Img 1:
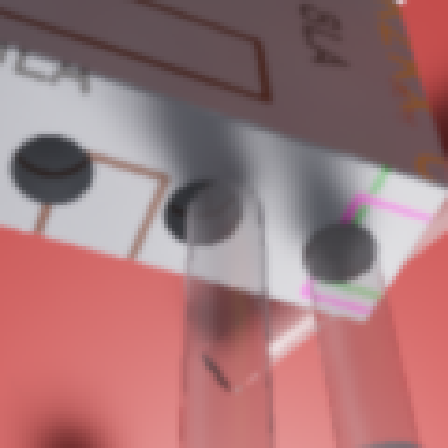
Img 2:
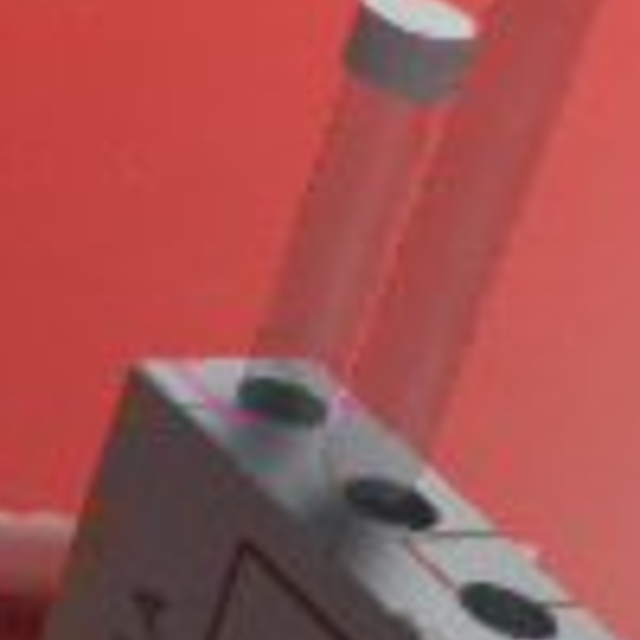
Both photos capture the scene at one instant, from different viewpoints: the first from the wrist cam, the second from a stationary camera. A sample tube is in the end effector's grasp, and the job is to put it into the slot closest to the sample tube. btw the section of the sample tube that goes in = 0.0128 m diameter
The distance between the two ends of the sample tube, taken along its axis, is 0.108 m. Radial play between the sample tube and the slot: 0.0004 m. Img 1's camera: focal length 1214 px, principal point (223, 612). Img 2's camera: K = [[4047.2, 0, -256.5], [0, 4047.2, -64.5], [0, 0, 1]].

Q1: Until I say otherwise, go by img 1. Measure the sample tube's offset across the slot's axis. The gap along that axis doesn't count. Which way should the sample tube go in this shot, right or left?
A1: It should go left.

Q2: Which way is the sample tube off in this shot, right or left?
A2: It's off to the right.

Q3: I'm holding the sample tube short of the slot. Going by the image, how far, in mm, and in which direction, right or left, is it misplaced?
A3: 3.9 mm, right

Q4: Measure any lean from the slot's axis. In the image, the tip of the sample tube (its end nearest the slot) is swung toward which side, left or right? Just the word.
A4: right

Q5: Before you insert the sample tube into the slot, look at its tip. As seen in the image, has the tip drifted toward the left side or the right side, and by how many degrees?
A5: The right side, 4 degrees

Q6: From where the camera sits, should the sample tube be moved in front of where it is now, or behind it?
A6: behind

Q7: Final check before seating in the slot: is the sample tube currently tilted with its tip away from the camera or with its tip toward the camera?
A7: It is tilted with its tip 9° away from the camera.

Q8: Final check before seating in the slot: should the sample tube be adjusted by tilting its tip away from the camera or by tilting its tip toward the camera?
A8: It should be adjusted by tilting its tip 9° toward the camera.

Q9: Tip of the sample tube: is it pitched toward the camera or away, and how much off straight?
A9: Away, 9°
